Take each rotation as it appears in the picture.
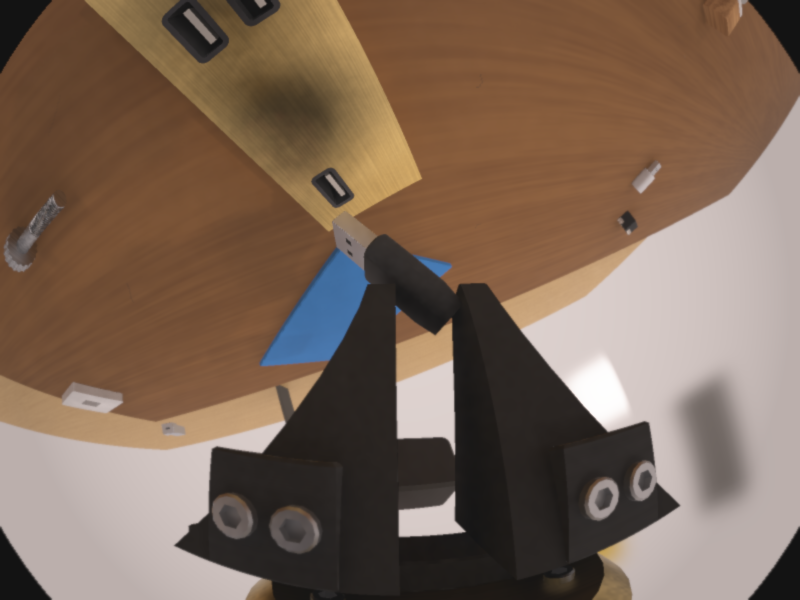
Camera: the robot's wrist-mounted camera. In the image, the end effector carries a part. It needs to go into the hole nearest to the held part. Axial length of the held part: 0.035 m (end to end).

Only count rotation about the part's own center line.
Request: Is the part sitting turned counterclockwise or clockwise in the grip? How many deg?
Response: clockwise, 7°

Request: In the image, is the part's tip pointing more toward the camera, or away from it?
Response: away

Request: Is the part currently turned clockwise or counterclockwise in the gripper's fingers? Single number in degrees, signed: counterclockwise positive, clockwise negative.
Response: -7
